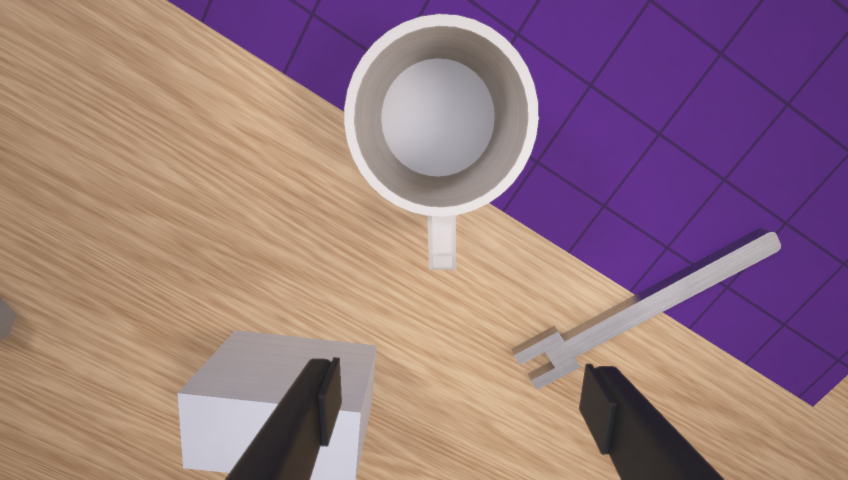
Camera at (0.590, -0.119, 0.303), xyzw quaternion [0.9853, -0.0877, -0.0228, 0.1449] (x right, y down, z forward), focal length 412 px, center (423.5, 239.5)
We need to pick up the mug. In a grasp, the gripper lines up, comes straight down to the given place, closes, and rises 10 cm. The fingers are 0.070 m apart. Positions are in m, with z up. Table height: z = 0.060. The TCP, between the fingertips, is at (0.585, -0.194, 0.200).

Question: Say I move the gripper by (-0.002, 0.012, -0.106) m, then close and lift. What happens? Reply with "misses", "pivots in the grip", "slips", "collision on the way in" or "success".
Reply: success

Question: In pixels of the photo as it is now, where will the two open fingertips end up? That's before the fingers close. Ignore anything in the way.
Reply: (373, 239) and (505, 242)

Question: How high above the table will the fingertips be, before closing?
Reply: 0.034 m
